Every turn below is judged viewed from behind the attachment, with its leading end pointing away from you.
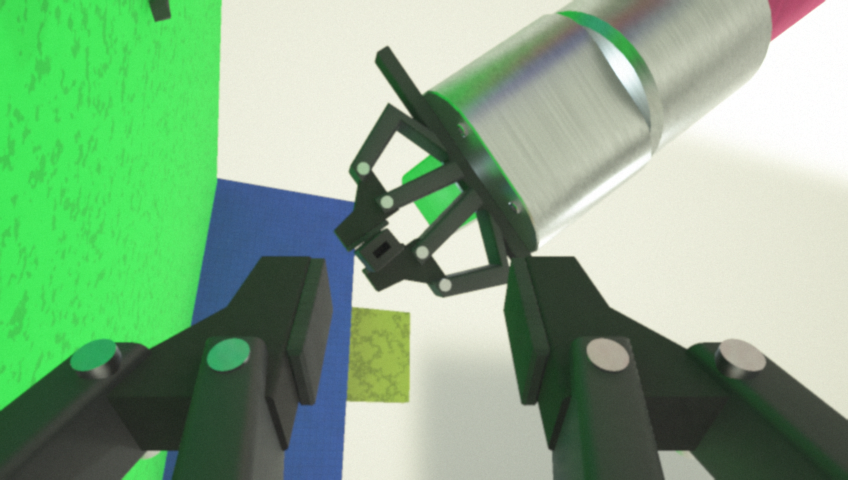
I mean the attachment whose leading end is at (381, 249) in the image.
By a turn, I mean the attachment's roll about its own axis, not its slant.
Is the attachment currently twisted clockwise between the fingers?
yes
